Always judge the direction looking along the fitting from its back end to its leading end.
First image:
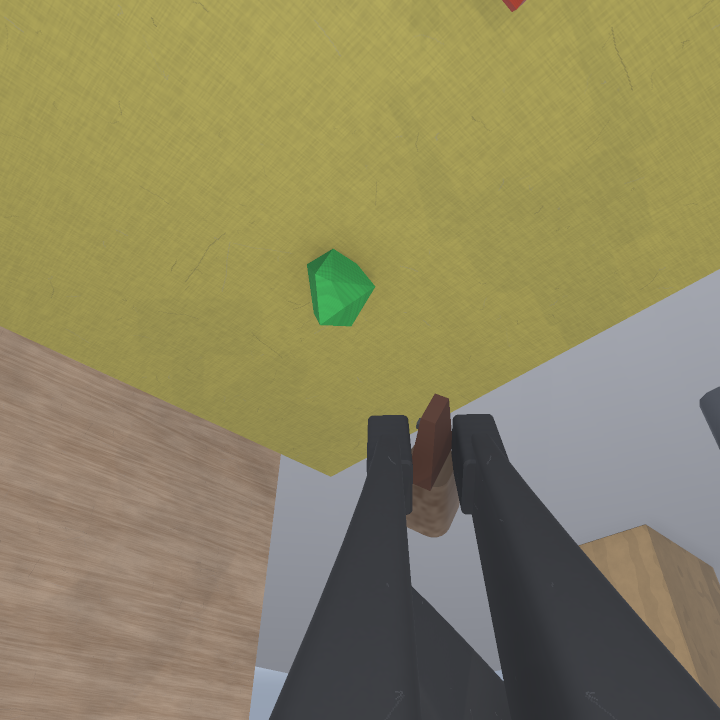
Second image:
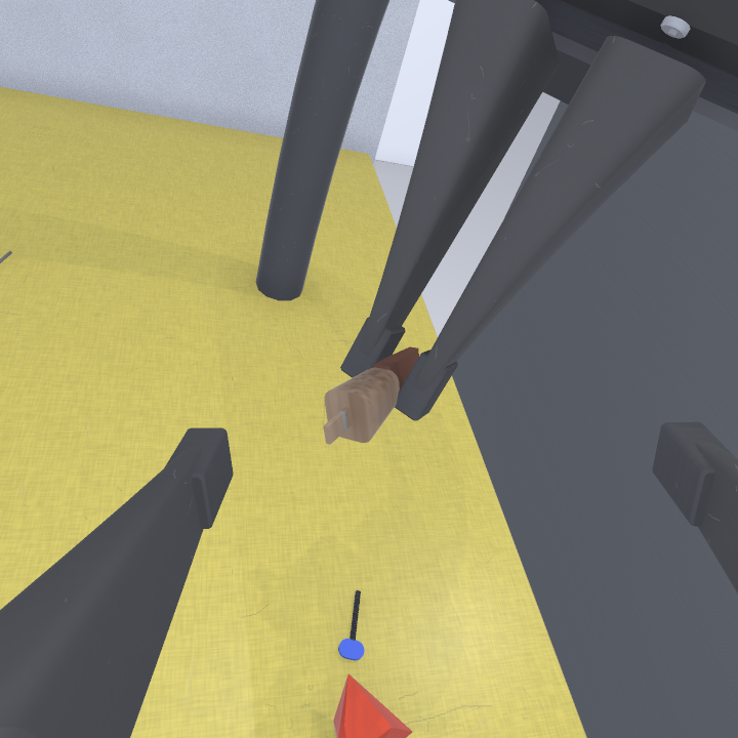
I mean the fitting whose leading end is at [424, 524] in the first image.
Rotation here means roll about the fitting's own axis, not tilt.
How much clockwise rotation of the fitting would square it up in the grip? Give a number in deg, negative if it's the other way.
-27.2
